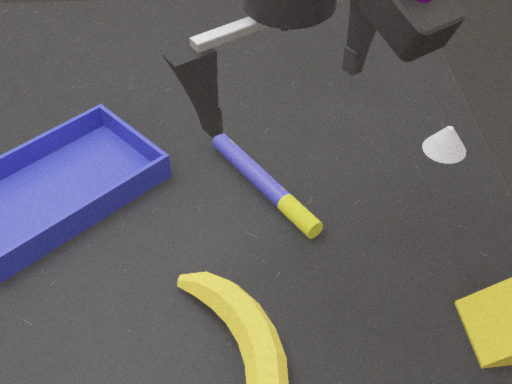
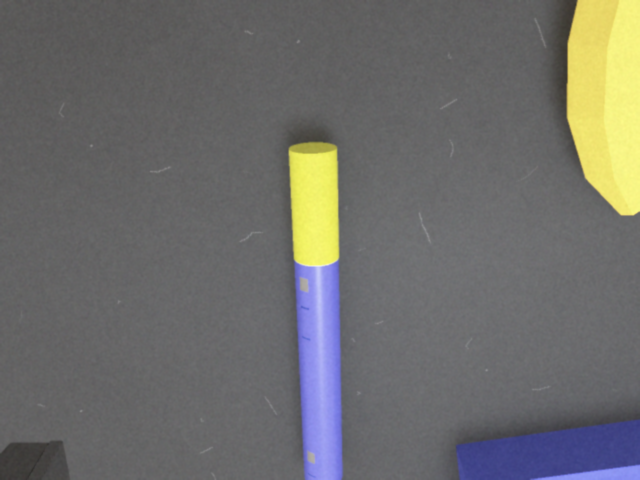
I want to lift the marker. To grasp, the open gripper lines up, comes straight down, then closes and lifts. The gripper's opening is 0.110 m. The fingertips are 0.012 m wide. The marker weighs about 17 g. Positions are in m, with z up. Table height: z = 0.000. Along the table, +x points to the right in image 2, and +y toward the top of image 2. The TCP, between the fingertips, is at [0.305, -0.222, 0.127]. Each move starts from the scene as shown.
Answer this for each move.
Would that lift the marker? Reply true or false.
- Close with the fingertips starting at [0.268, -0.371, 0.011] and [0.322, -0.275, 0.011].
false
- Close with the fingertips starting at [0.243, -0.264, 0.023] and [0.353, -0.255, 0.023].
false
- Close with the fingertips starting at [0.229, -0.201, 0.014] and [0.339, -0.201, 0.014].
false
